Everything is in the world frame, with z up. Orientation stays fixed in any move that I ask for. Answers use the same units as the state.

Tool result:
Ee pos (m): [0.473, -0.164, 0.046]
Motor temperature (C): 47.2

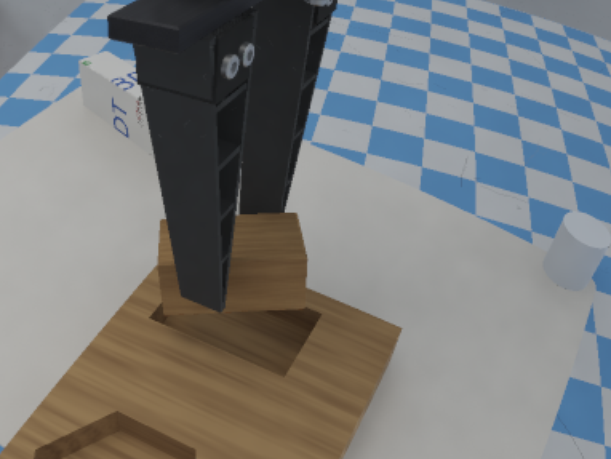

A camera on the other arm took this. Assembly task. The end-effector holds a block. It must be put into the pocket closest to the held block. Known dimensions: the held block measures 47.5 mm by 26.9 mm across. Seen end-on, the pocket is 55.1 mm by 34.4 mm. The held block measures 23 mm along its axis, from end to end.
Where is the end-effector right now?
[0.473, -0.164, 0.046]
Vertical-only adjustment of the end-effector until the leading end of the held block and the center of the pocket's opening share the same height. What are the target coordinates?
[0.473, -0.164, 0.029]
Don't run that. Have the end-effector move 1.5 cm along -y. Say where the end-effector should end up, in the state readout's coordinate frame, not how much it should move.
[0.473, -0.179, 0.046]
